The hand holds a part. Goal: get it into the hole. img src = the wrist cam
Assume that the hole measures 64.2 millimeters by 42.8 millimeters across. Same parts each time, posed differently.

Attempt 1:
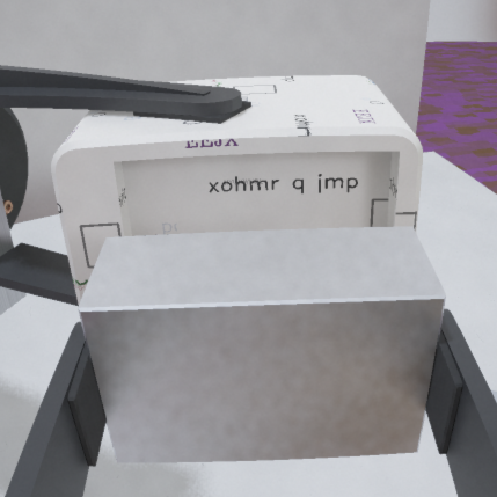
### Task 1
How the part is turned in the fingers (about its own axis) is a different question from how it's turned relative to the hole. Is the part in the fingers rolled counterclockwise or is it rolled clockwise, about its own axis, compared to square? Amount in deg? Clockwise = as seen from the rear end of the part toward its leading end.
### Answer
0°
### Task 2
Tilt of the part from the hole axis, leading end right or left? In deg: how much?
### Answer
0°
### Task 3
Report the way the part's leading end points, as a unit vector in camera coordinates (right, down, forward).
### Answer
[-0.01, -0.57, 0.82]

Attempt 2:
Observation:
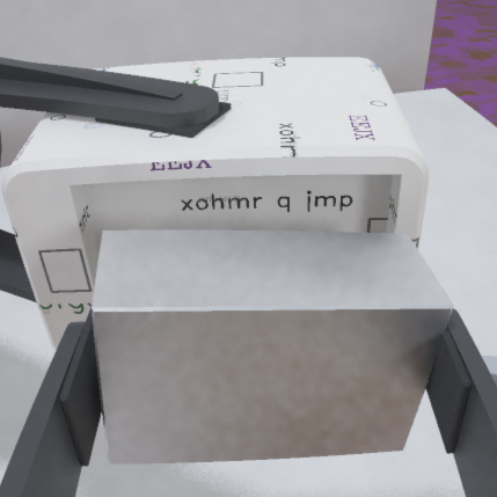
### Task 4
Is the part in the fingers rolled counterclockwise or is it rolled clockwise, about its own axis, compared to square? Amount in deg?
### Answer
clockwise, 7°
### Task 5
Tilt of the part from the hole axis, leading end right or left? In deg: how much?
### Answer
left, 8°
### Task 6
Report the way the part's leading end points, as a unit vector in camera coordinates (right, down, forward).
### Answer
[-0.13, -0.59, 0.80]

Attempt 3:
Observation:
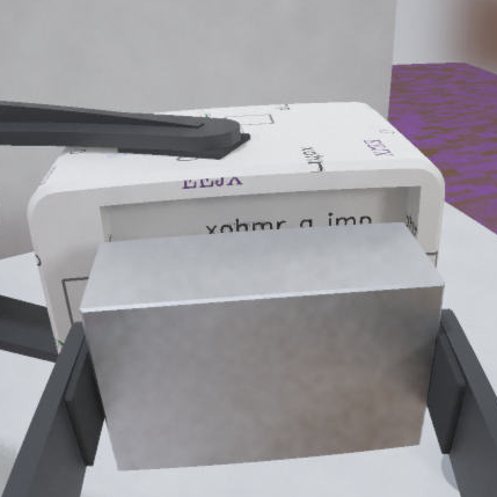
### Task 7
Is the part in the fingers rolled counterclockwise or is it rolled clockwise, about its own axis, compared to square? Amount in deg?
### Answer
0°
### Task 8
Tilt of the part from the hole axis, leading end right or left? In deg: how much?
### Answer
0°
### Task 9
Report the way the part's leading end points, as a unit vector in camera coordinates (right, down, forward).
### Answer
[-0.08, -0.52, 0.85]

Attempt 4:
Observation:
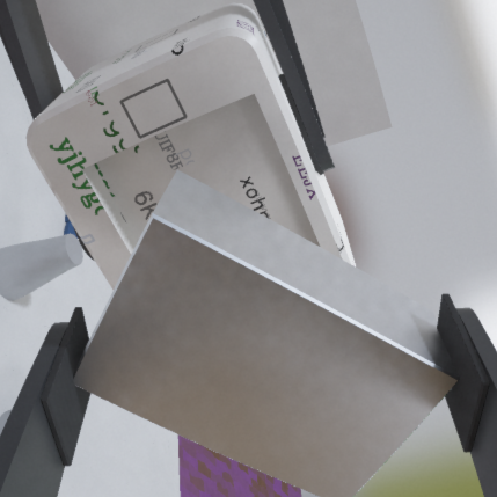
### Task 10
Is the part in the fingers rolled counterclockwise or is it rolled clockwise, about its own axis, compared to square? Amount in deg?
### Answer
clockwise, 32°
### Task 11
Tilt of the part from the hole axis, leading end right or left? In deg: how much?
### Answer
right, 3°
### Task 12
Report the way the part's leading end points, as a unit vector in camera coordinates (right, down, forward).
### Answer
[0.04, -0.48, 0.88]

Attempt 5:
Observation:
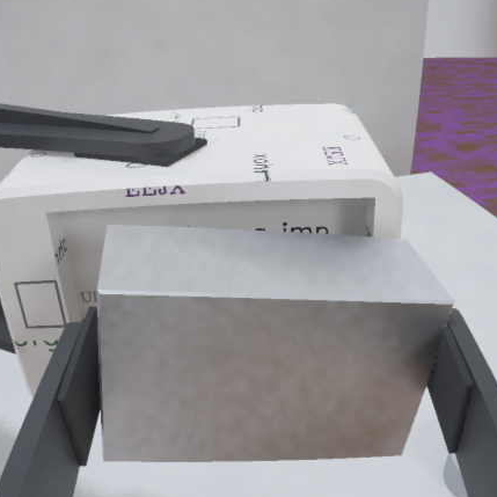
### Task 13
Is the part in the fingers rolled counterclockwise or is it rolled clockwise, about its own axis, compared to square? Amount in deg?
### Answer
clockwise, 9°
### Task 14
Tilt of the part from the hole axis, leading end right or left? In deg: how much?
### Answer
left, 8°
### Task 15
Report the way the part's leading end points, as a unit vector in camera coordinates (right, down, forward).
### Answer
[-0.14, -0.53, 0.84]

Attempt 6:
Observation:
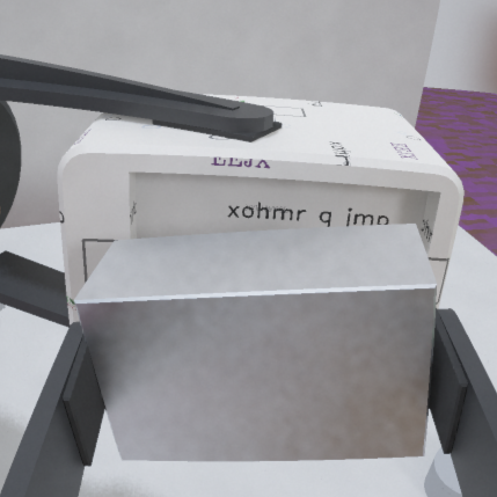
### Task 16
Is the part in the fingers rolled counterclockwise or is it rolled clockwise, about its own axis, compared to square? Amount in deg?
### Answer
counterclockwise, 4°
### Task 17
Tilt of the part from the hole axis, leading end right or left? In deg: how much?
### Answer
right, 6°
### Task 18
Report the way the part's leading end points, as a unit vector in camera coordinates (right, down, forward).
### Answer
[0.09, -0.51, 0.85]

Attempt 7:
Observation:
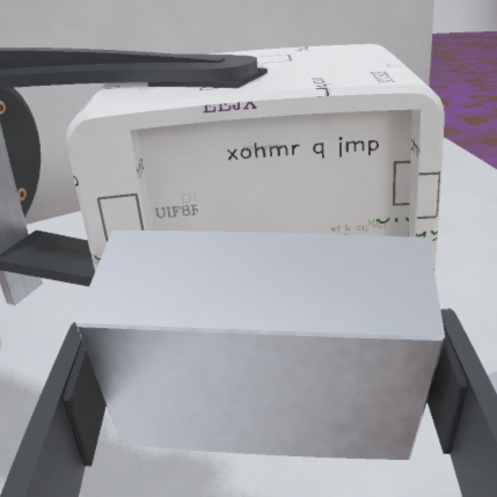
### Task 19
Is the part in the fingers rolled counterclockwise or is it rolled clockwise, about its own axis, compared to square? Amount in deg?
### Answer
counterclockwise, 1°
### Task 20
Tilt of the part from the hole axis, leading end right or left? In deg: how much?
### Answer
right, 7°
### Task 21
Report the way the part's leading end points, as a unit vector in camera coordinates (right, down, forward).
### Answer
[0.09, -0.71, 0.69]

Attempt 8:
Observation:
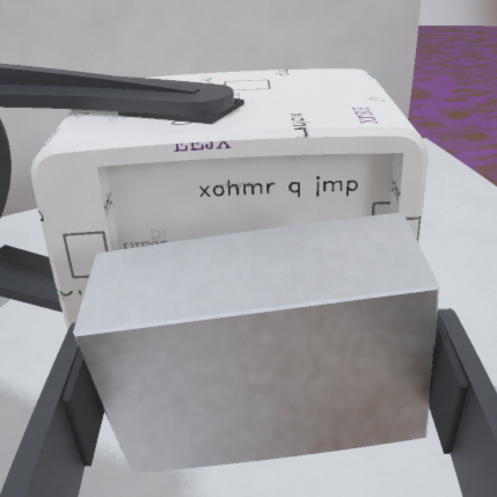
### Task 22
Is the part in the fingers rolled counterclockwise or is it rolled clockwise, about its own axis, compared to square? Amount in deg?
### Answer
counterclockwise, 5°
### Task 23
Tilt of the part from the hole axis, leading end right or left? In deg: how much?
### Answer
left, 1°
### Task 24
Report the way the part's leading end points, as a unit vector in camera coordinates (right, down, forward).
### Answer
[-0.04, -0.60, 0.80]
